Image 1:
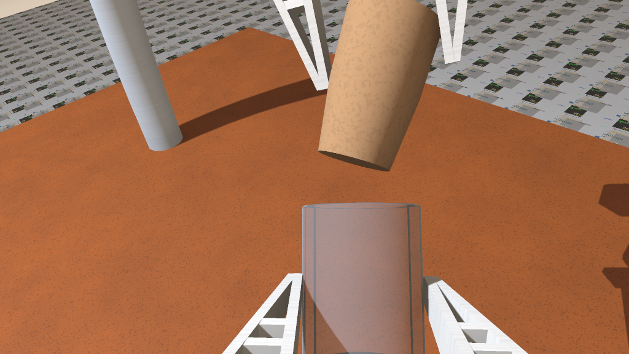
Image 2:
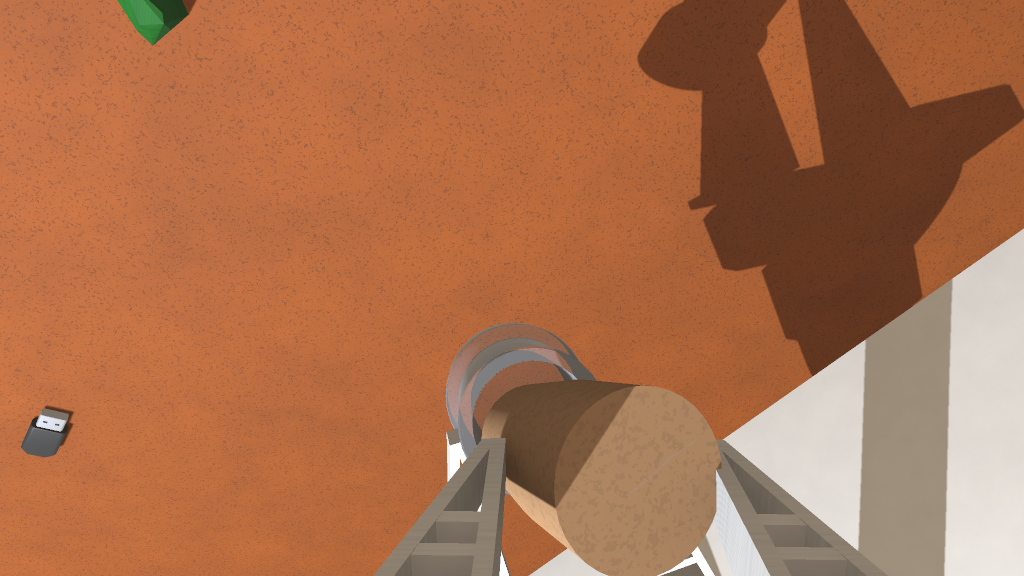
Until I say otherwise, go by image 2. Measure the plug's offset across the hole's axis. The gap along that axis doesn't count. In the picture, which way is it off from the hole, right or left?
left

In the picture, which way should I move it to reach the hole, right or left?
right

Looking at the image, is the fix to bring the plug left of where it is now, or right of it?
The fix is to bring it right.

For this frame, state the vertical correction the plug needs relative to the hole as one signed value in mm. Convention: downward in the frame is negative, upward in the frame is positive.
+1.0 mm

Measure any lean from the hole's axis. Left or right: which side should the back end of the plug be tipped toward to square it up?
Left

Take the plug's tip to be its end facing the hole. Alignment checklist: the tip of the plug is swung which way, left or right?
left

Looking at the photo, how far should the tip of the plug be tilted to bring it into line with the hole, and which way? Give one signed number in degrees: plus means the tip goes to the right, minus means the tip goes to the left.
17°
